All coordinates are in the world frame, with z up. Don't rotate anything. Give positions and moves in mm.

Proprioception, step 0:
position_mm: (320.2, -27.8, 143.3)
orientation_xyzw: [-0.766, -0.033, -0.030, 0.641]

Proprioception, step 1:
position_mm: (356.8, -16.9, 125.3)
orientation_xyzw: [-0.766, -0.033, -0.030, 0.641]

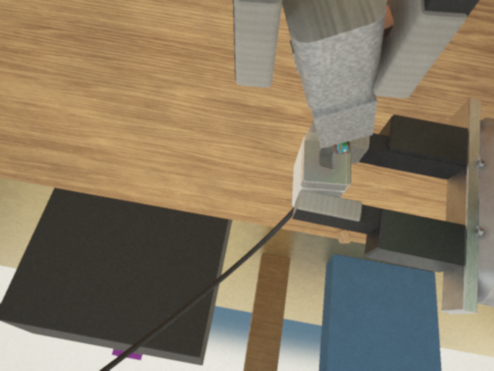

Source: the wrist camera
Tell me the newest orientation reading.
[-0.766, -0.033, -0.030, 0.641]
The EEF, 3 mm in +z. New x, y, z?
(356.8, -16.9, 128.3)
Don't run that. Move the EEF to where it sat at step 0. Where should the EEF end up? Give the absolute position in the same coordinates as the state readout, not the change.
(320.2, -27.8, 143.3)
